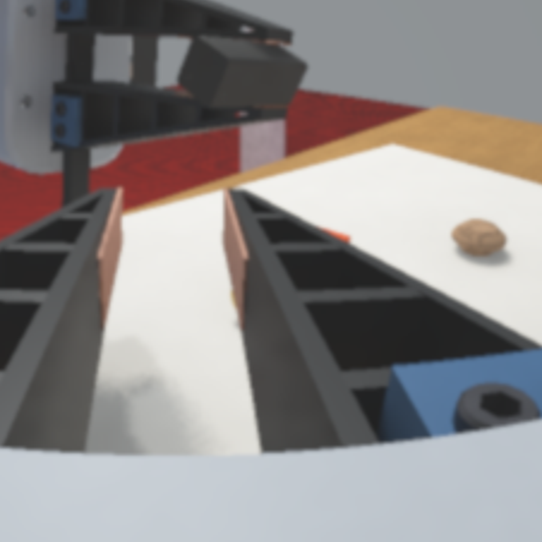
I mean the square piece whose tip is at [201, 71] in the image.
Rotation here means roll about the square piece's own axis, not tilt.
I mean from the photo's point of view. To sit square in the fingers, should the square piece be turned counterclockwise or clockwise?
counterclockwise
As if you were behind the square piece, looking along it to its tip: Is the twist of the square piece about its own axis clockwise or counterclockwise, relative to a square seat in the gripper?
counterclockwise
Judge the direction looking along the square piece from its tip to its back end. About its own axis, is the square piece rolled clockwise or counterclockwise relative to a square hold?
clockwise
